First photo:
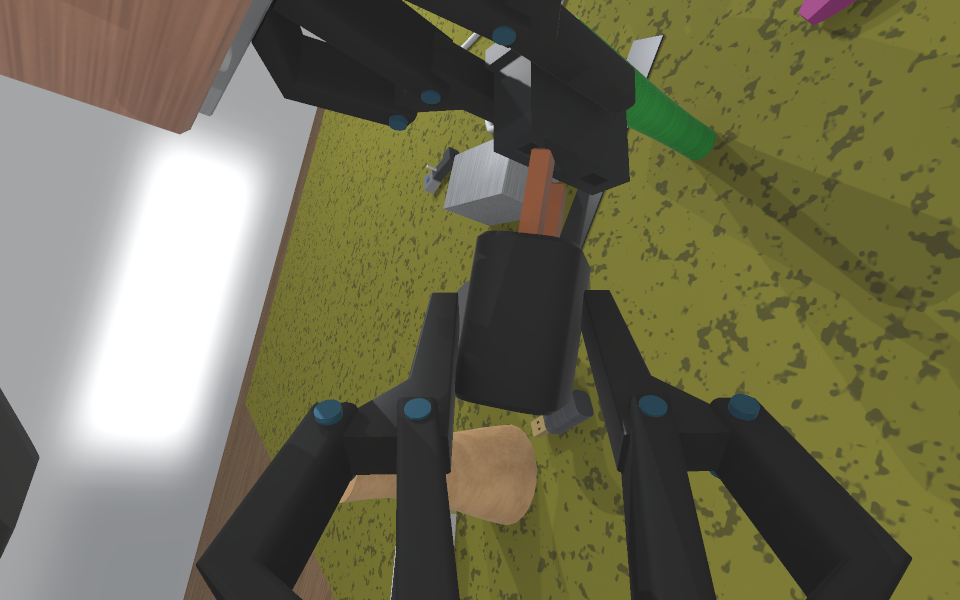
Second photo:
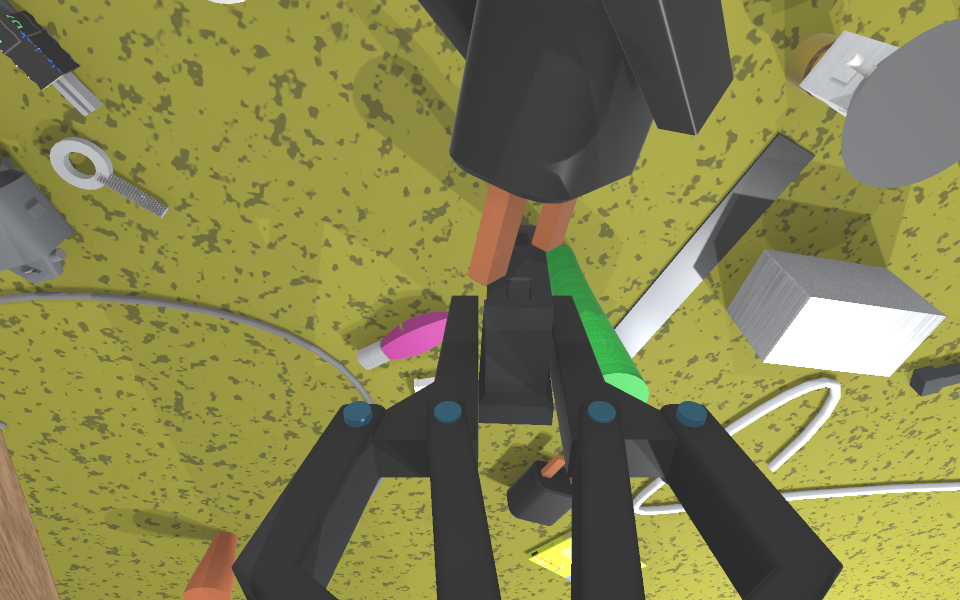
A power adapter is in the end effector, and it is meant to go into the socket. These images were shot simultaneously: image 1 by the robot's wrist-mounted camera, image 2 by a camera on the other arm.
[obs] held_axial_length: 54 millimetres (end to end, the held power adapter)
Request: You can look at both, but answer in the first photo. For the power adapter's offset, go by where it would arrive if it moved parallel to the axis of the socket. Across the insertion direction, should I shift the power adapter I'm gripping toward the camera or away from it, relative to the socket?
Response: I should shift it away from the camera.
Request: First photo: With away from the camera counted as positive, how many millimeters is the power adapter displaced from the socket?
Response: -4 mm
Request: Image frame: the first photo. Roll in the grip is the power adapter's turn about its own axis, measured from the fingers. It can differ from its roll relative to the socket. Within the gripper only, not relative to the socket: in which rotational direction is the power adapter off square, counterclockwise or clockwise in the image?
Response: Counterclockwise
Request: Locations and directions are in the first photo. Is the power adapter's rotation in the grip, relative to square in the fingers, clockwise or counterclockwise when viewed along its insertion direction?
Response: Counterclockwise
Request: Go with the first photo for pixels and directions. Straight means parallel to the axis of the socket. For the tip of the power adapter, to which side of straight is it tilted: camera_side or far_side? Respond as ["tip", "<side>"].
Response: ["tip", "camera_side"]
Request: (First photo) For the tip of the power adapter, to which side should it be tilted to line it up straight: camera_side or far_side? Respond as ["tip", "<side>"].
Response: ["tip", "far_side"]
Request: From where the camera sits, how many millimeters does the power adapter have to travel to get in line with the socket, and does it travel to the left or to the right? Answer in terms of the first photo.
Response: 3 mm, to the right
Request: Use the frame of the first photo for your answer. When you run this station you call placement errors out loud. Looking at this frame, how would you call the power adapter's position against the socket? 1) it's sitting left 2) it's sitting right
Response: 1
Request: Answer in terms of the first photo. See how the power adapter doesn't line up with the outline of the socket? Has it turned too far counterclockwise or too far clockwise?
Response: clockwise
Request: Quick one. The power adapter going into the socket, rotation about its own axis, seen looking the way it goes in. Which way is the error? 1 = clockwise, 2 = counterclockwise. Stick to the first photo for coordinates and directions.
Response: 1
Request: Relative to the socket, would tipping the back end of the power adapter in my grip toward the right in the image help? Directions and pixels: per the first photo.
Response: Yes
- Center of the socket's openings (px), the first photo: (565, 167)
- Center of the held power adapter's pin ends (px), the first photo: (551, 170)
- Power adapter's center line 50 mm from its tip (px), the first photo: (517, 384)
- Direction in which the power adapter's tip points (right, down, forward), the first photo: [0.16, -0.98, 0.06]
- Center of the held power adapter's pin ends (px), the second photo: (518, 260)
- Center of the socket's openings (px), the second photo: (517, 260)
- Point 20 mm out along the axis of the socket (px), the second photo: (522, 163)
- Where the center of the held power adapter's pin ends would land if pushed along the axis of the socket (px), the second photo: (518, 272)
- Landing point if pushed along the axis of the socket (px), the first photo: (551, 160)
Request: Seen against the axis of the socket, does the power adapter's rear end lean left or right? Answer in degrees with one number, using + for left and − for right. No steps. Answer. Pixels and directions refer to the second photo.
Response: -12
